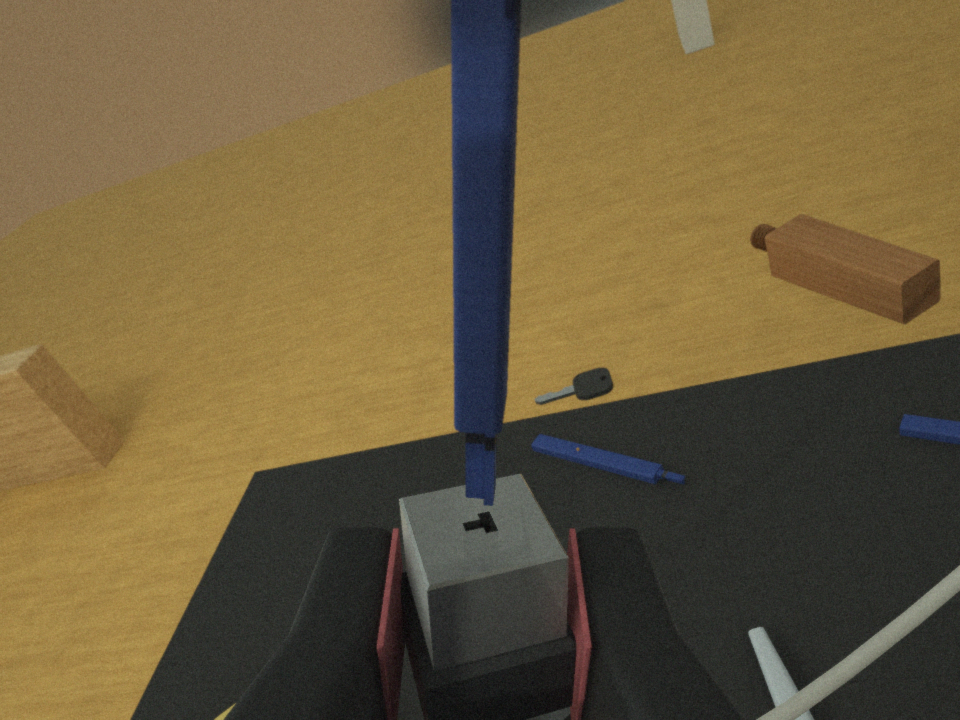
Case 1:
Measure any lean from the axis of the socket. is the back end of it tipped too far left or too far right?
right
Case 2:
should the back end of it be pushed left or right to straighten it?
left
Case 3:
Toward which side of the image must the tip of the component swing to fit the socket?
Right
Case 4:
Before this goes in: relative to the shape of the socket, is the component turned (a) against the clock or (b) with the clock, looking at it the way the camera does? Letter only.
b
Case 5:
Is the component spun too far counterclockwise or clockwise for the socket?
Clockwise
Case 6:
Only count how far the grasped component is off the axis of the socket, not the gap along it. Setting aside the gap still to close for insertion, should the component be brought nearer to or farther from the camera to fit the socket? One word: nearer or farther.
farther
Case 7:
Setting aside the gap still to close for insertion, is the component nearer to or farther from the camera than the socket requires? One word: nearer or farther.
nearer
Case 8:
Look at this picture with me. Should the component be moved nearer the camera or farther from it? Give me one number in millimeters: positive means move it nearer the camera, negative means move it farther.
-1.6 mm
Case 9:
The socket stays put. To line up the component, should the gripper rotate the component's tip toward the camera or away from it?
Rotate the tip 3° toward the camera.
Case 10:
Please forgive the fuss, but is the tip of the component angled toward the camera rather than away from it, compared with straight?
No
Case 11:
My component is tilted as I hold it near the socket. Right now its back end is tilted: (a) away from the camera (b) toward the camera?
b
